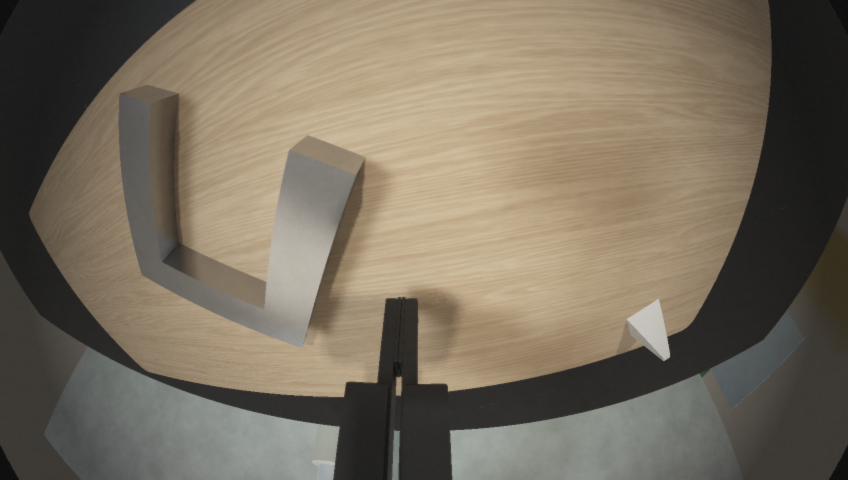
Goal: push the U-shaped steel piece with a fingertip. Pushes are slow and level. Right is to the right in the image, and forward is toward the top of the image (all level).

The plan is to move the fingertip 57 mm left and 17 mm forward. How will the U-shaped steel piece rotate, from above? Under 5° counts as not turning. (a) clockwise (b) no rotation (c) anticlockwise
b
